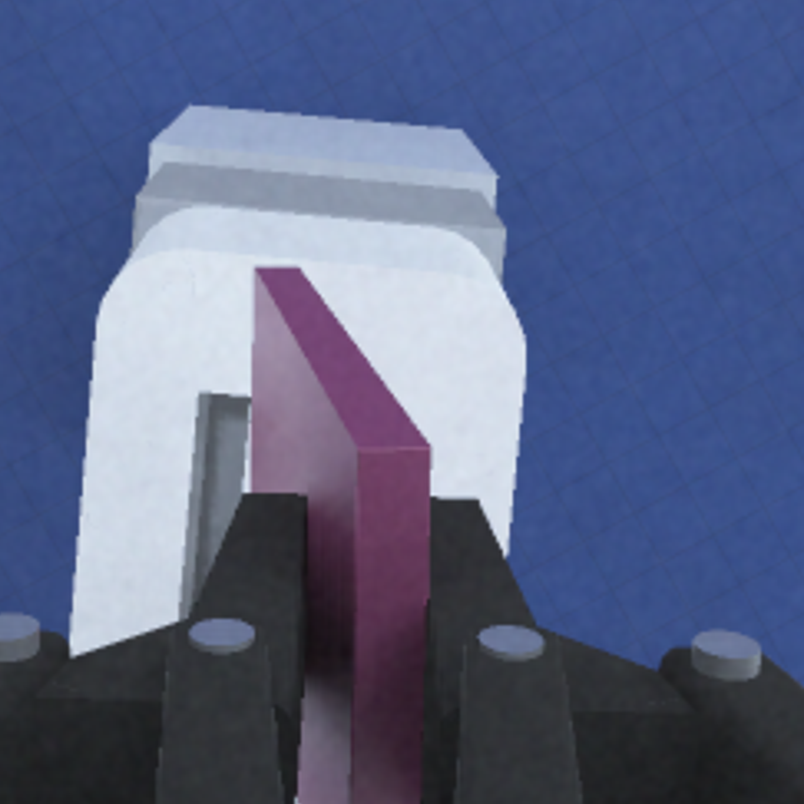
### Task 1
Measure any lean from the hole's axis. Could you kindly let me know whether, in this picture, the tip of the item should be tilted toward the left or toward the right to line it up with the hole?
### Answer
The tip should be tilted toward the right.
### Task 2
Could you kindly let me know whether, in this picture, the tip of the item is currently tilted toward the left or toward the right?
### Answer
The tip is tilted toward the left.
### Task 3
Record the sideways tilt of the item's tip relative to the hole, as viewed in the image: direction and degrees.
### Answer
Left, 9°
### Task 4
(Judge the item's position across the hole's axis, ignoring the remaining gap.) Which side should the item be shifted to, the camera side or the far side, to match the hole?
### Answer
The far side, 24.7 mm.
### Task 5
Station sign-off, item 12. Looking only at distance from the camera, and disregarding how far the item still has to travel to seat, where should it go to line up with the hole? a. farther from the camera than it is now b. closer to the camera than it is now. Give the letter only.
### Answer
a
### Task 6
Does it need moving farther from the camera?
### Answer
Yes.
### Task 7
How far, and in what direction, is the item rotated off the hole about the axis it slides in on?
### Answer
4 degrees counterclockwise
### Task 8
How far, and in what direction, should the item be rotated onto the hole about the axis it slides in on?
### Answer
4 degrees clockwise
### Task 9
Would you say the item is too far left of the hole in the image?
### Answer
No
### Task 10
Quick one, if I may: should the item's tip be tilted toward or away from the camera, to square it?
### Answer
Toward
